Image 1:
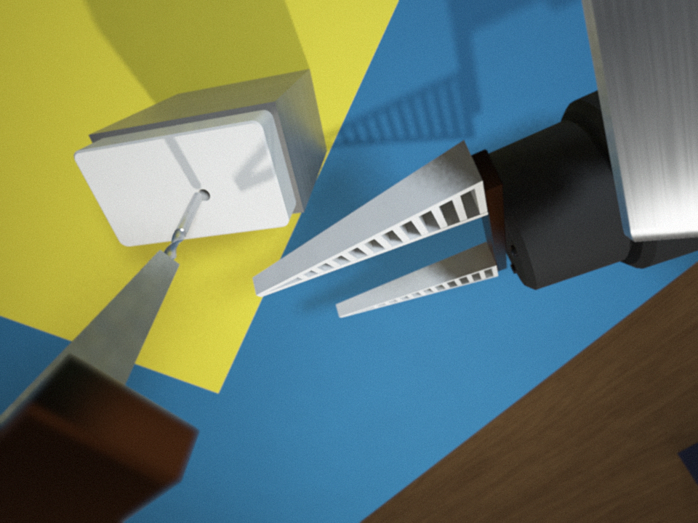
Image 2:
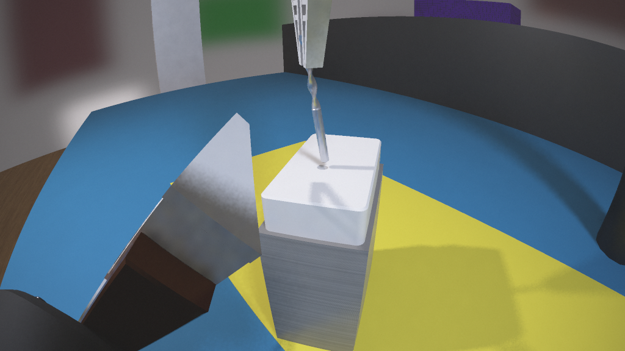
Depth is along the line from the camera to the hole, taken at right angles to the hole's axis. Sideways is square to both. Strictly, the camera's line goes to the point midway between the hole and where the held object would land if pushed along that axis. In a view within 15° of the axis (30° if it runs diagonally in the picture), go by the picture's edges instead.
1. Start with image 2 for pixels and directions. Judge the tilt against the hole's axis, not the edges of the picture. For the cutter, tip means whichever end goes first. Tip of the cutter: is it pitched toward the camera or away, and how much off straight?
Away, 4°
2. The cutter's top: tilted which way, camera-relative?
Toward the camera.
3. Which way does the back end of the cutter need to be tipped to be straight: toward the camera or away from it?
The back end needs to be tipped away from the camera.
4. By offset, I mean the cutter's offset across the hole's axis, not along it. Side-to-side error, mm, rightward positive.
1 mm
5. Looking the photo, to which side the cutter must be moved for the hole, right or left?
Left
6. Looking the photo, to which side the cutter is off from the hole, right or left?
Right
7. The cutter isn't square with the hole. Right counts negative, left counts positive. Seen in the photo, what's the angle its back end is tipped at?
8°
